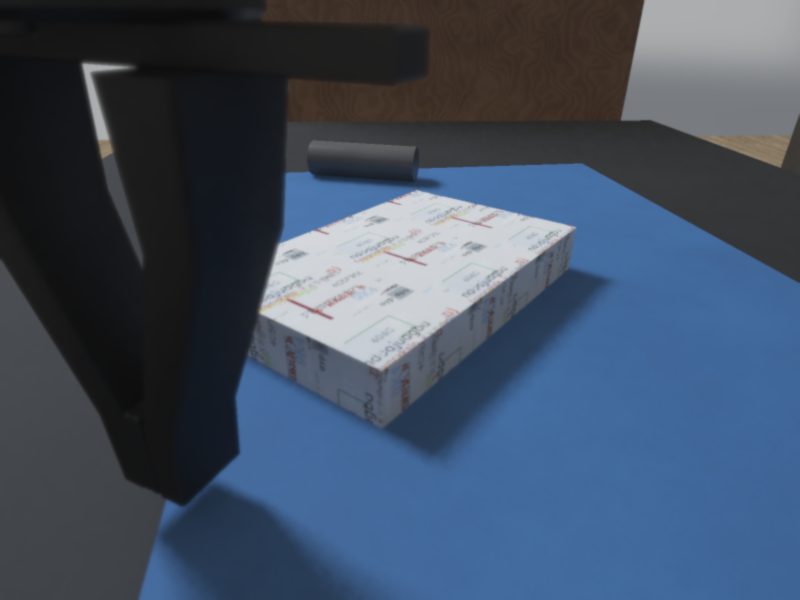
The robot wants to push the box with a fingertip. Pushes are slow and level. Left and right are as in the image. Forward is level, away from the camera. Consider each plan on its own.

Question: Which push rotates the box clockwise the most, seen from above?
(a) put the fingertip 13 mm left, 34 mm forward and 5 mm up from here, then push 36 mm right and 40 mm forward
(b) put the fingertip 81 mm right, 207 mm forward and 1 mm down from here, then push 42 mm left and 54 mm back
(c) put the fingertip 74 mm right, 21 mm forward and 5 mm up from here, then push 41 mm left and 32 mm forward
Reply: (c)

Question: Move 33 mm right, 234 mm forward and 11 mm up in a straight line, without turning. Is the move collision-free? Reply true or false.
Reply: false

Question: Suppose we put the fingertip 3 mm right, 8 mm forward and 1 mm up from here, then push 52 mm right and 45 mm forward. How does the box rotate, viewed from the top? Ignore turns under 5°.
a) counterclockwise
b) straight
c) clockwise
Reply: a
